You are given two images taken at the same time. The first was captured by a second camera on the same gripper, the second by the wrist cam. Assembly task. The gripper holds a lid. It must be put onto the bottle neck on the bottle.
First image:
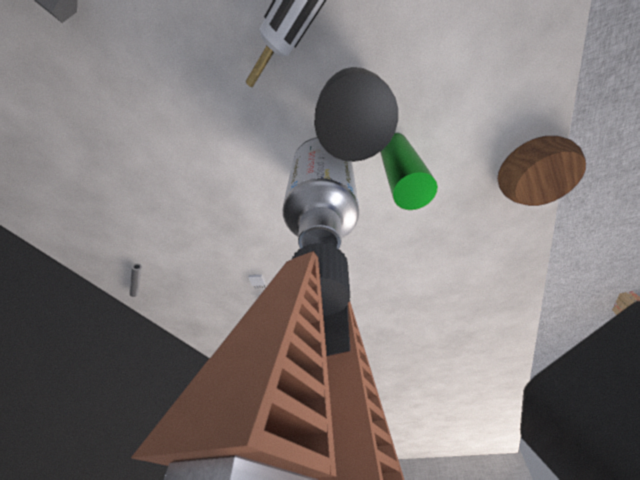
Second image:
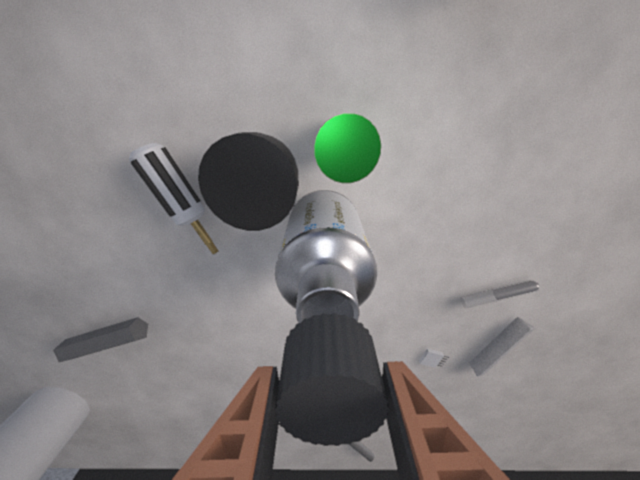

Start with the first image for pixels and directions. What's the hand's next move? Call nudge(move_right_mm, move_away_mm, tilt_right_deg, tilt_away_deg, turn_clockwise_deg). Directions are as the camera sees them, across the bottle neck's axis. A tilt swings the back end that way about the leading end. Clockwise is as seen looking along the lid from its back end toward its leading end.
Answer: nudge(-0.3, 0.1, 0, 0, 0)
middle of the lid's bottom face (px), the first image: (319, 264)
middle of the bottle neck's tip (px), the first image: (319, 243)
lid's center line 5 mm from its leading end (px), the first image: (319, 270)
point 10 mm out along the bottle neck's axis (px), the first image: (319, 253)
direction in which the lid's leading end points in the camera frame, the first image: [0.02, -0.67, 0.75]
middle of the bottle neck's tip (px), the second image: (327, 314)
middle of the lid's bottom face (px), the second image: (329, 347)
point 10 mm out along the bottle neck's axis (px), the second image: (328, 331)
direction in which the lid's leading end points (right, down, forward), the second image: [0.00, -0.43, 0.90]
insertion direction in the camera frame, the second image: [0.00, -0.43, 0.90]
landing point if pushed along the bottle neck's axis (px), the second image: (327, 314)
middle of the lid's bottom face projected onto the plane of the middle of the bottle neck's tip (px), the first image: (320, 242)
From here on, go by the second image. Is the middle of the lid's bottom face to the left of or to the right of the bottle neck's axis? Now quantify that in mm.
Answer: 0.0 mm
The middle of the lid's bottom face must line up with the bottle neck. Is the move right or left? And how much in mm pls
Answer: 0.0 mm
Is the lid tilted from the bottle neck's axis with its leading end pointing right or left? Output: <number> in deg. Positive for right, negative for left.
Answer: 0
